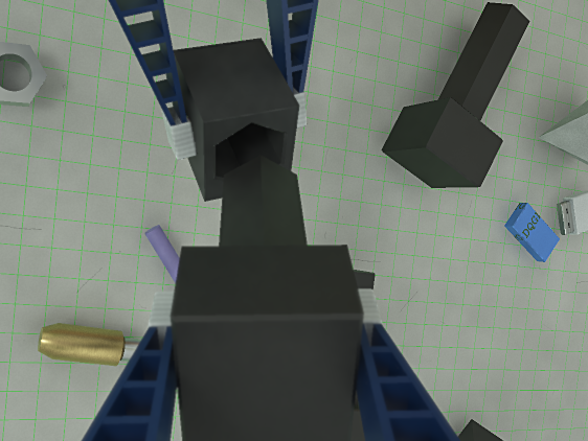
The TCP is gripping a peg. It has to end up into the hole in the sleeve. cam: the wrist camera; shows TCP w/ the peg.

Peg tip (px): [260, 193]
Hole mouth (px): [250, 156]
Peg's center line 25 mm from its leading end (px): [261, 226]
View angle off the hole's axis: 46.6°
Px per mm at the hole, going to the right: 2.6
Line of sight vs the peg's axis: 26.9°
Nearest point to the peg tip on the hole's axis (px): [265, 188]
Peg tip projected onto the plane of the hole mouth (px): [245, 161]

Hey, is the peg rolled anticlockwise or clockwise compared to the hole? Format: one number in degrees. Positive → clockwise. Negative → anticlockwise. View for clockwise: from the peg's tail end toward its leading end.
0.0

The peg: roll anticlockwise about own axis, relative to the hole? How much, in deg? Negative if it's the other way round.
0.0

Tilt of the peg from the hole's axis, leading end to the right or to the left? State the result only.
Right

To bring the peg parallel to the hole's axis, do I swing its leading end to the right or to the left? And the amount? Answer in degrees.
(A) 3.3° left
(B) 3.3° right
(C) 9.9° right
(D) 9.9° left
D

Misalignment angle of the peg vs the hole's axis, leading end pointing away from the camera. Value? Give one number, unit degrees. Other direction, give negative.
+24.9

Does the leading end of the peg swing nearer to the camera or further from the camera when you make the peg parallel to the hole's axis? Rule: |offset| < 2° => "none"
Nearer

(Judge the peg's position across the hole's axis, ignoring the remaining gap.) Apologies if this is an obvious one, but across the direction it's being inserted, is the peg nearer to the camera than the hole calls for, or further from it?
further

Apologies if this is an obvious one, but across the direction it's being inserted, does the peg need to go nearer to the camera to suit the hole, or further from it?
nearer
